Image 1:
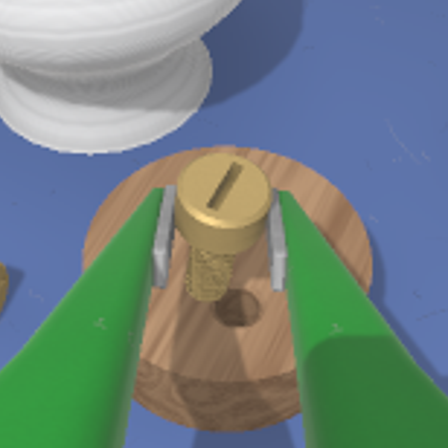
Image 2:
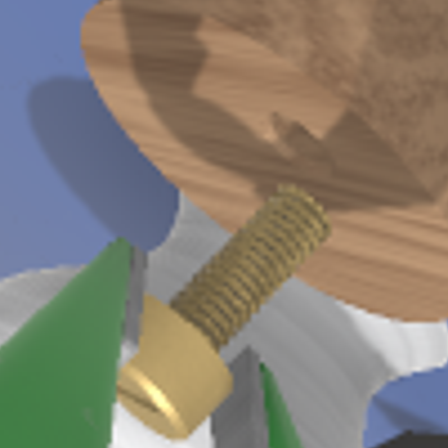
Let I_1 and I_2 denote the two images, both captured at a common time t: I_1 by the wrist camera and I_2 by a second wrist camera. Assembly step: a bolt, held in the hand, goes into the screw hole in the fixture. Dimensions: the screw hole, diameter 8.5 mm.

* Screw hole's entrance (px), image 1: (237, 304)
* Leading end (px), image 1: (206, 284)
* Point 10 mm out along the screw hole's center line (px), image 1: (239, 274)
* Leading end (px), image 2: (306, 209)
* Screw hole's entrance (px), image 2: (296, 144)
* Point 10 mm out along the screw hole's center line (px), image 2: (243, 211)
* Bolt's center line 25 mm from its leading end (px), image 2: (155, 368)
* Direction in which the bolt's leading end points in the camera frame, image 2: [0.67, -0.69, 0.28]
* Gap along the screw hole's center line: 0.0042 m
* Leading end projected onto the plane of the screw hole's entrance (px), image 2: (327, 182)
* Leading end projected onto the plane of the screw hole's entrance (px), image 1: (206, 296)

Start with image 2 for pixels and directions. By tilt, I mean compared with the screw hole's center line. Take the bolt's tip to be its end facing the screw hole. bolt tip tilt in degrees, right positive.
5.5

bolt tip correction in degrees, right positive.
-5.5

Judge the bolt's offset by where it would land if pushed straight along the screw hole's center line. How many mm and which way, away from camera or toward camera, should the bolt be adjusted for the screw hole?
3.0 mm toward the camera.

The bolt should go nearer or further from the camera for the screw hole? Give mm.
Nearer, 3.0 mm.

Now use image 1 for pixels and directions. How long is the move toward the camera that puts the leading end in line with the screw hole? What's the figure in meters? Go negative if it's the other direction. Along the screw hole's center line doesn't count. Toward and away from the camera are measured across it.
0.0015

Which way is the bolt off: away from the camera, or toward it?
away
